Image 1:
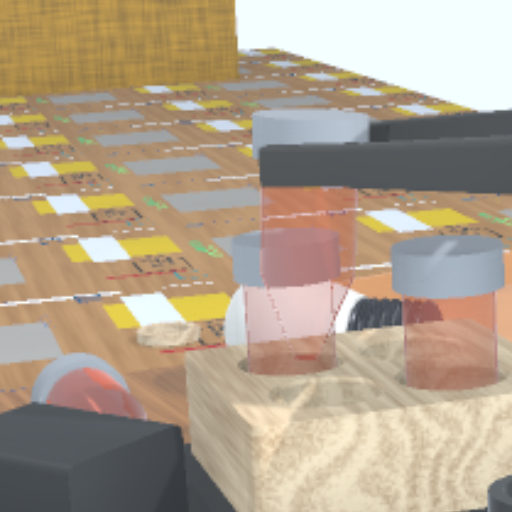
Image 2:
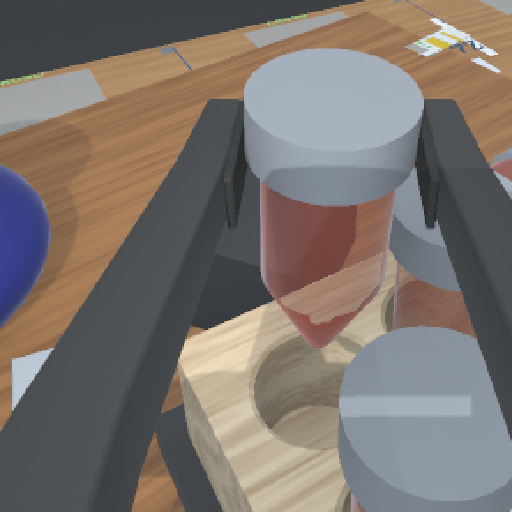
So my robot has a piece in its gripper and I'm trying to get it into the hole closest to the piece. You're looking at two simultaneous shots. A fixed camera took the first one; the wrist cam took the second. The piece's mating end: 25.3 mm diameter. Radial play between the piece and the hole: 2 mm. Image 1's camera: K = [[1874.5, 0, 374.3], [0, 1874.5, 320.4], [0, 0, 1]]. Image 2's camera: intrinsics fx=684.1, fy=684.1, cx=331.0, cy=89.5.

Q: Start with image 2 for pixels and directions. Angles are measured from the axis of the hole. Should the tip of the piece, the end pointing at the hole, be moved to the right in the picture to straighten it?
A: Yes
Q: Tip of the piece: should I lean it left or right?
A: Right.
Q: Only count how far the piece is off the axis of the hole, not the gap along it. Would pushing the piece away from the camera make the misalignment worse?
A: Yes
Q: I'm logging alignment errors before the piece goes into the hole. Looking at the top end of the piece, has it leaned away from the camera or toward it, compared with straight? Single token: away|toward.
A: toward
